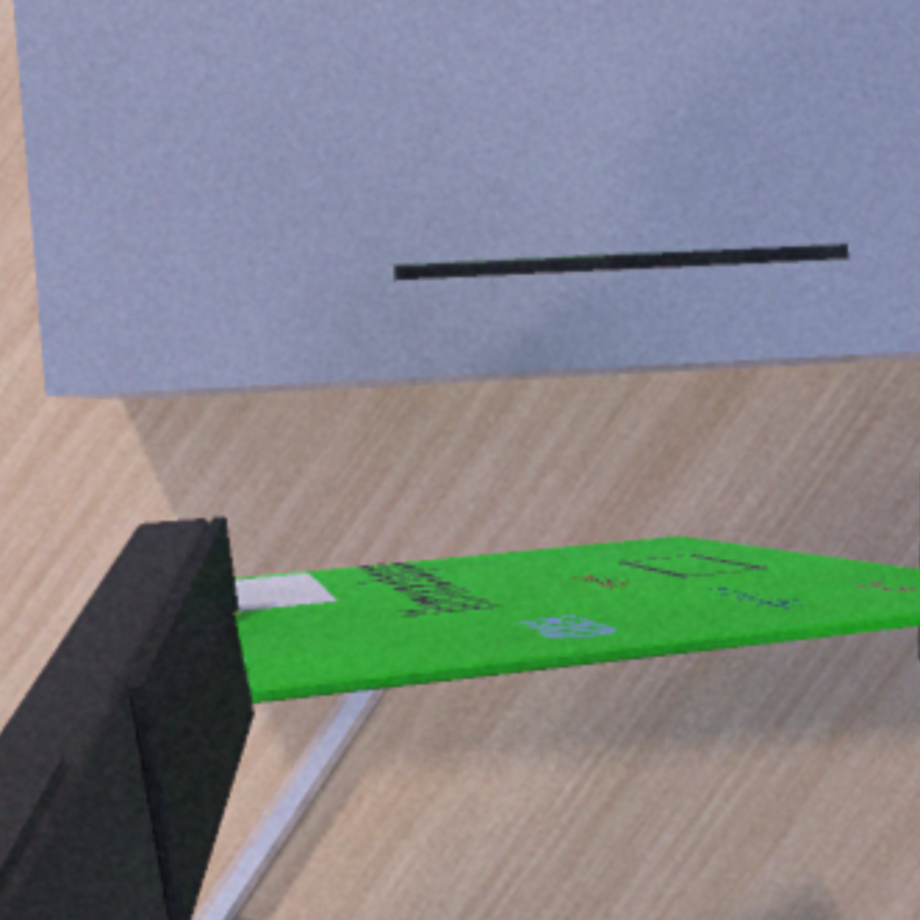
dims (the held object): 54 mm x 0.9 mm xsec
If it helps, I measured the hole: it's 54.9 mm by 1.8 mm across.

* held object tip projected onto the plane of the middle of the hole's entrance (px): (463, 555)
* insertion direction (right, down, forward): [-0.06, -0.08, 1.00]

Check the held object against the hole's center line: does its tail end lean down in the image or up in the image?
up

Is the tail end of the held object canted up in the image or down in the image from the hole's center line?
up
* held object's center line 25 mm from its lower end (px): (504, 574)
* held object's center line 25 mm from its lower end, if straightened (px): (456, 583)
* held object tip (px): (462, 560)

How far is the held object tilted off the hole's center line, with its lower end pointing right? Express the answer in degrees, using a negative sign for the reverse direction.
-11

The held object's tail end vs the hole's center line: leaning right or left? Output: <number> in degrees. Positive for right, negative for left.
11
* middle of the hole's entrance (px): (624, 261)

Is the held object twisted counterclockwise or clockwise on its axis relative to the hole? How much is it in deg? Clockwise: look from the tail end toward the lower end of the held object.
1° counterclockwise

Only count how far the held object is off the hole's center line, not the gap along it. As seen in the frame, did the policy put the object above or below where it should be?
Below

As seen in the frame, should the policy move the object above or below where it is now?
Above

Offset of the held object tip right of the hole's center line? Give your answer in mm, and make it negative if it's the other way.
-20

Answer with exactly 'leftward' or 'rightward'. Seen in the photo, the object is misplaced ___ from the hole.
leftward
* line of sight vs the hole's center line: 8°
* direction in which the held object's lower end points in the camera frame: [-0.25, -0.04, 0.97]
